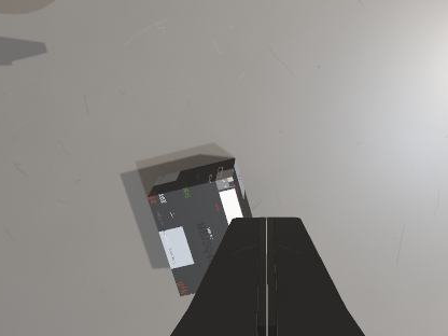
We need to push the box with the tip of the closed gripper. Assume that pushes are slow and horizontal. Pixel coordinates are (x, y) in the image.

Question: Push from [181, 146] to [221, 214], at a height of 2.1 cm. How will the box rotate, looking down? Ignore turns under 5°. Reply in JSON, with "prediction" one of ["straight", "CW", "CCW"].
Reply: {"prediction": "CW"}
